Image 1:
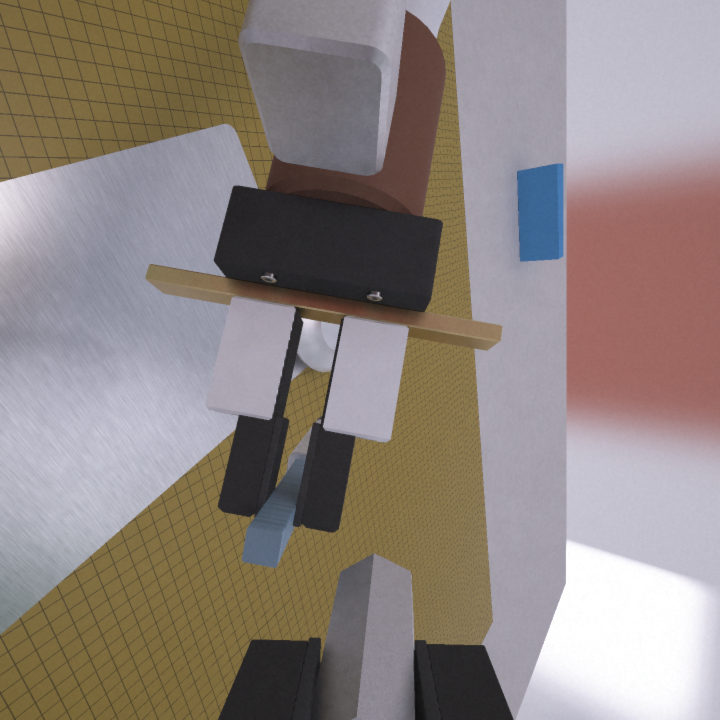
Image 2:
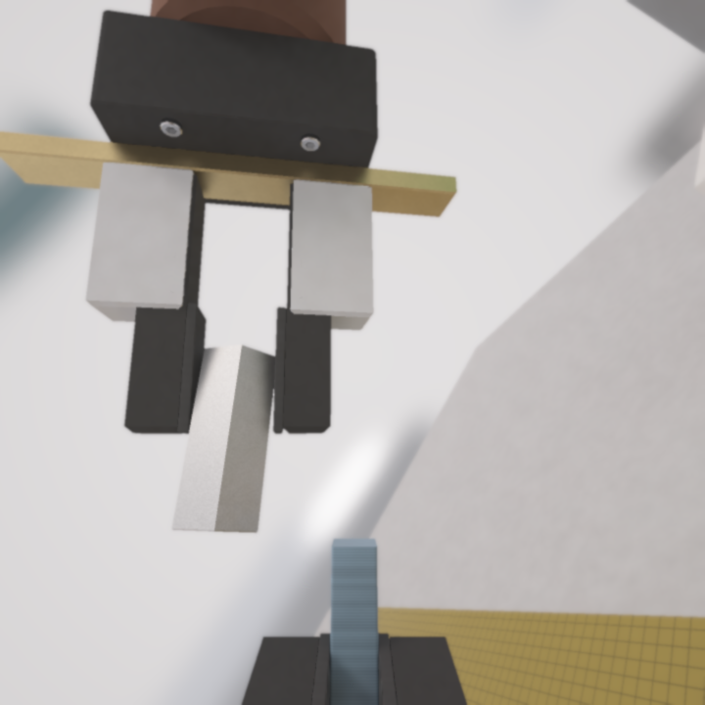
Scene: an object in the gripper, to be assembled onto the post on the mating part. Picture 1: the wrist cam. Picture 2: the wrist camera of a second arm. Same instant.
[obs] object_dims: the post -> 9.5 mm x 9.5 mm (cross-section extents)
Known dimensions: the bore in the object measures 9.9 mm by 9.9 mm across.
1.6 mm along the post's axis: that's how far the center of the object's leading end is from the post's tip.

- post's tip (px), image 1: (261, 547)
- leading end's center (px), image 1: (376, 588)
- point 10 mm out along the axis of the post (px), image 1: (250, 567)
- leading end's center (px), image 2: (216, 531)
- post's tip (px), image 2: (354, 542)
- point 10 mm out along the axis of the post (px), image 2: (354, 494)
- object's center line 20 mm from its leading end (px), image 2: (229, 443)
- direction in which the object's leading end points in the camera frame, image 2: [-0.03, 0.92, -0.39]
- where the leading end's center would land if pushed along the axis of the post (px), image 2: (216, 538)
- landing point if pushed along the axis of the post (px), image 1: (376, 585)
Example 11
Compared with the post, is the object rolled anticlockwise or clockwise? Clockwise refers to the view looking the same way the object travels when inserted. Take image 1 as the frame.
anticlockwise
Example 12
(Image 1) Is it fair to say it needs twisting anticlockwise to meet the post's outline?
No
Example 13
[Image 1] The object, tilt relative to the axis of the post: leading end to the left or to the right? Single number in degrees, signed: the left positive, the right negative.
-1.2
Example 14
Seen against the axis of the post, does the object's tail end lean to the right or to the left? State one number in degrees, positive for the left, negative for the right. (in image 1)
1.2
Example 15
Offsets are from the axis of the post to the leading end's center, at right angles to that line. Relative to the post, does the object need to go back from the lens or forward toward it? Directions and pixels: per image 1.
Forward toward the lens, 2 mm.
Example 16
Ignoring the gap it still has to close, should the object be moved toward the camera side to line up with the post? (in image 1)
Yes
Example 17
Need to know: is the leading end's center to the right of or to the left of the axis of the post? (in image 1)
right
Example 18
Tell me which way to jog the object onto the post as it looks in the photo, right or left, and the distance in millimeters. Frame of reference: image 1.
Left, 32 millimeters
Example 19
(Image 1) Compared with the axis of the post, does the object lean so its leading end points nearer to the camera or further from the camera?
nearer
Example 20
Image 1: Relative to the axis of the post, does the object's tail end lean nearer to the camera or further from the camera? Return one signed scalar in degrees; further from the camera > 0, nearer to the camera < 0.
9.1
